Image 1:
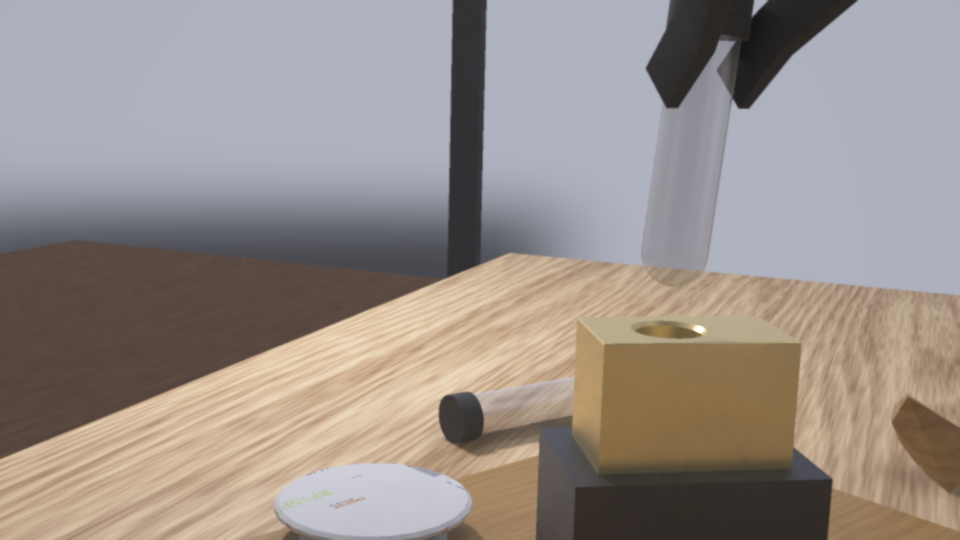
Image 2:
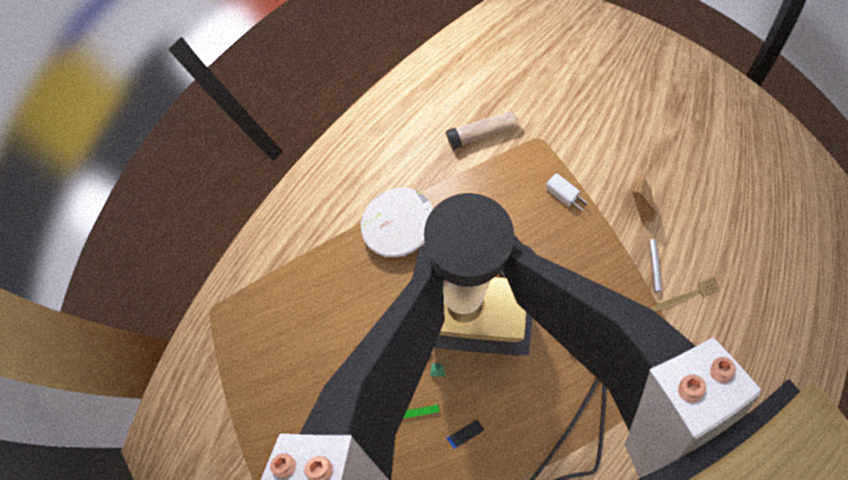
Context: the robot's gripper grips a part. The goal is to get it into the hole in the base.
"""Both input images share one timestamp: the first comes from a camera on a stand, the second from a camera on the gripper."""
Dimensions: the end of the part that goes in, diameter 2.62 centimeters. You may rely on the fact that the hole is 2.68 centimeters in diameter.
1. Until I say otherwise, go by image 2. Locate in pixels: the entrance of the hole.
(464, 305)
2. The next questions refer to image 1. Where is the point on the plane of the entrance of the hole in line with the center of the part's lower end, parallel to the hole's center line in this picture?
(667, 328)
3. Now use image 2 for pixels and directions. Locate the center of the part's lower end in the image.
(463, 298)
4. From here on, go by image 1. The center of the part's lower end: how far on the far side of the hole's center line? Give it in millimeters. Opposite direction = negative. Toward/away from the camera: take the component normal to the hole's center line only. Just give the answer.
2.0
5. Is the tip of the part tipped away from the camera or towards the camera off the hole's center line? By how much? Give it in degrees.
Towards, 3 degrees
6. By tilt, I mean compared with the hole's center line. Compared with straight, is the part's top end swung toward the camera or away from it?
The top end is swung away from the camera.
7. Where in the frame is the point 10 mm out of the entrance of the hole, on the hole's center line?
(670, 304)
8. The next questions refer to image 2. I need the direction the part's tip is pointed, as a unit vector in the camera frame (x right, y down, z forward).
[0.10, 0.38, 0.92]
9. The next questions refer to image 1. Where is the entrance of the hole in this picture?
(668, 329)
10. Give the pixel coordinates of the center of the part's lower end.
(669, 285)
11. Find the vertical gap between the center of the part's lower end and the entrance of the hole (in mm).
17.4 mm
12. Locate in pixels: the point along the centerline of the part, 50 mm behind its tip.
(688, 159)
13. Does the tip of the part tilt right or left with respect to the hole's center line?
Left
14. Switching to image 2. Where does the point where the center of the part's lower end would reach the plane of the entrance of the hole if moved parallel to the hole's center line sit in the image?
(465, 302)
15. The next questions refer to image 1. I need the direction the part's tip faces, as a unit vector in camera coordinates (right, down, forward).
[-0.12, 0.98, 0.14]
